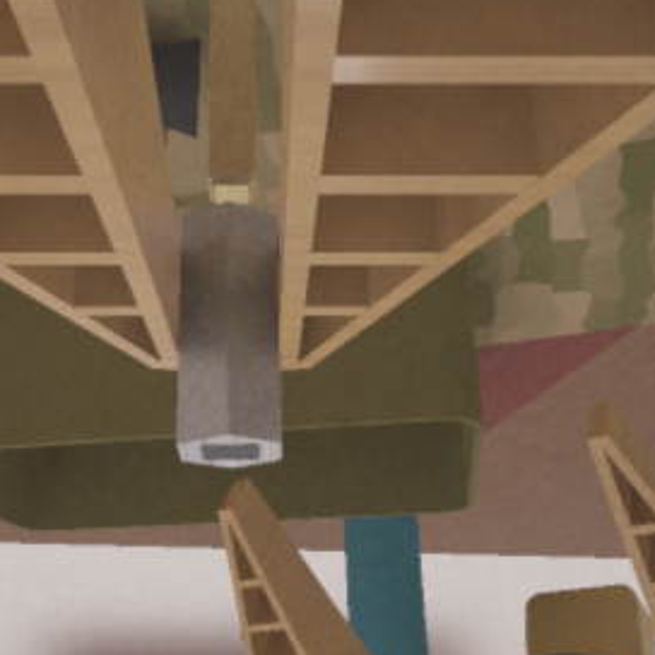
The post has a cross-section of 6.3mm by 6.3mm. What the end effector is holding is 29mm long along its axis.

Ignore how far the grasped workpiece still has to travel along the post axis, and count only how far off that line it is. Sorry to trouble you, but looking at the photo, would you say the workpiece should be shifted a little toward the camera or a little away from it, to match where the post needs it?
away
